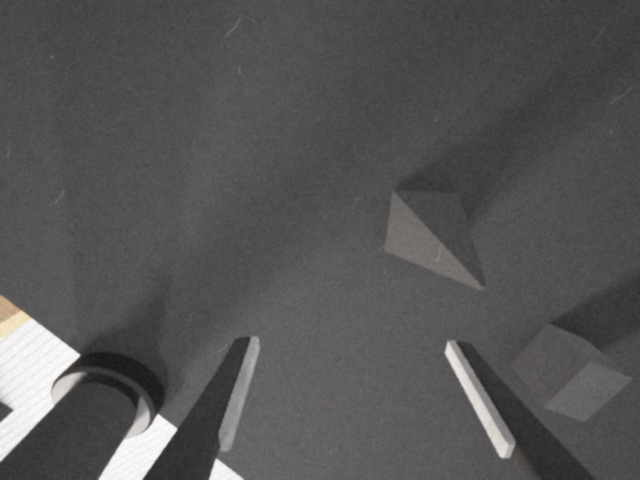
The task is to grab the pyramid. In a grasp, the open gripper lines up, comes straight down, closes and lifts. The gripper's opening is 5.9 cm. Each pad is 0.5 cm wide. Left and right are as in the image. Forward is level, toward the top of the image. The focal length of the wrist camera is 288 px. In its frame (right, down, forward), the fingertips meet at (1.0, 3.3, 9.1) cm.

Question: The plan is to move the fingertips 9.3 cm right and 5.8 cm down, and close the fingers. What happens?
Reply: A finger hits the pyramid on the way in.

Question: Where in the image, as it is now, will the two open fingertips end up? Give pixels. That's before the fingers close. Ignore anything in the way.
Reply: (467, 263) and (586, 265)
